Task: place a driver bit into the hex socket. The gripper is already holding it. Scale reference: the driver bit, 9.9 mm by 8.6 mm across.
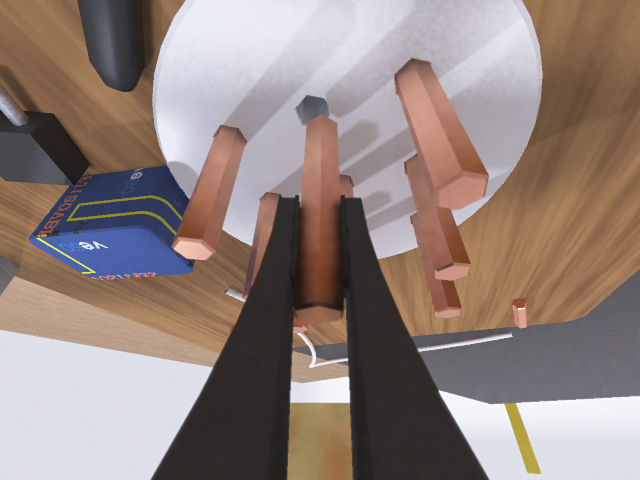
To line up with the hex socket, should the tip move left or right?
Left
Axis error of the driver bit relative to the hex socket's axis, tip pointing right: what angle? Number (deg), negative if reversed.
0.5
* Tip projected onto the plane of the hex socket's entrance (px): (322, 117)
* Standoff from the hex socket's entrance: 6.1 mm
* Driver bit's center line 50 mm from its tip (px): (319, 288)
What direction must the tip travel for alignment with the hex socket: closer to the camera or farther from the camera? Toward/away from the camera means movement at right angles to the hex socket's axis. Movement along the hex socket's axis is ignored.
Closer
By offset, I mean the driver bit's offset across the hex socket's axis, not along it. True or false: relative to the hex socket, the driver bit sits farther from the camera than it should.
True
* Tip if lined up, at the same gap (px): (312, 123)
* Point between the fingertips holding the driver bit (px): (320, 211)
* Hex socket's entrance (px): (313, 112)
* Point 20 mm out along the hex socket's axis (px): (311, 154)
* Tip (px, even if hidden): (322, 129)
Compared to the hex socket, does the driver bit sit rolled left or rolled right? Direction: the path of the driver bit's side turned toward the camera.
Right
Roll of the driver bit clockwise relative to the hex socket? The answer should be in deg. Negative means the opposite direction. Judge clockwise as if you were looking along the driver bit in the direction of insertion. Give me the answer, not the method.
18.9
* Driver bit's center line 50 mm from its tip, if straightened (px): (321, 288)
